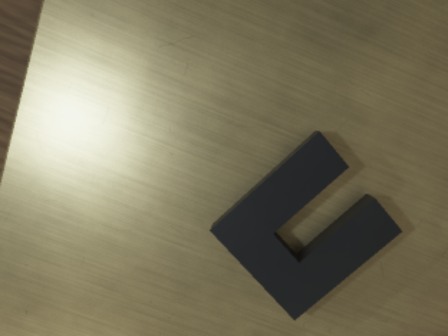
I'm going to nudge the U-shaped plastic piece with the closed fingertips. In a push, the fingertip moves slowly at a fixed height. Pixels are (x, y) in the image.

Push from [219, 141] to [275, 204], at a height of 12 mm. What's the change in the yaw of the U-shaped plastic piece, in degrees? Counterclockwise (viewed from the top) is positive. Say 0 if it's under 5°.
0
